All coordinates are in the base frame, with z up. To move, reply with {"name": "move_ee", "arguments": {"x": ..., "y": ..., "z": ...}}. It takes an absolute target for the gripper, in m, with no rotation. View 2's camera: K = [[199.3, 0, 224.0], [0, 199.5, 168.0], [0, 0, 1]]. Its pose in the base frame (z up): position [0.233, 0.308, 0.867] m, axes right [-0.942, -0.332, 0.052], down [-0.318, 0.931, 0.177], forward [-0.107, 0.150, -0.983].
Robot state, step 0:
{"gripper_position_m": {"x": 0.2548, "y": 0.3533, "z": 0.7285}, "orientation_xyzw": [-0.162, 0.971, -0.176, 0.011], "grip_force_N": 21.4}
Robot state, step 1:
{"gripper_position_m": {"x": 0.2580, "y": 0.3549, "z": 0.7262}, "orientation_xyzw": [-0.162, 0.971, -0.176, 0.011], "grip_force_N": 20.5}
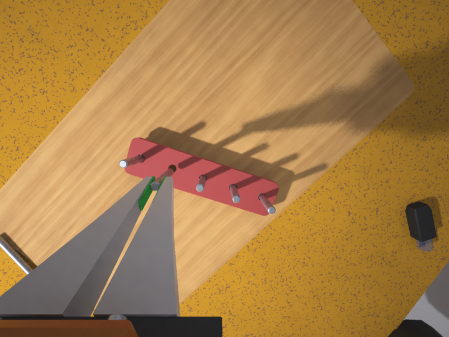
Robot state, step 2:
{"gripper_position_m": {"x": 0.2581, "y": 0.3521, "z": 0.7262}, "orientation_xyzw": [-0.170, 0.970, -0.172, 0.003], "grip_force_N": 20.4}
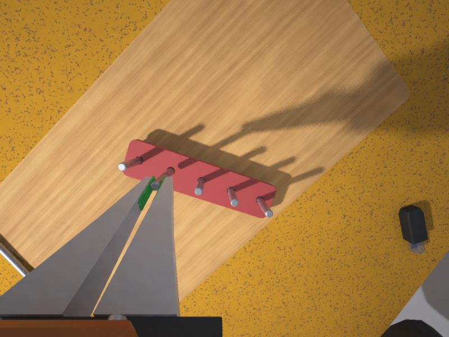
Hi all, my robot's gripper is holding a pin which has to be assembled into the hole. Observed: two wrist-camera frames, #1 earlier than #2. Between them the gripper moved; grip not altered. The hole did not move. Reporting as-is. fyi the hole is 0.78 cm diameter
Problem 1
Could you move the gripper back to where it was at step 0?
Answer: {"name": "move_ee", "arguments": {"x": 0.2548, "y": 0.3533, "z": 0.7285}}
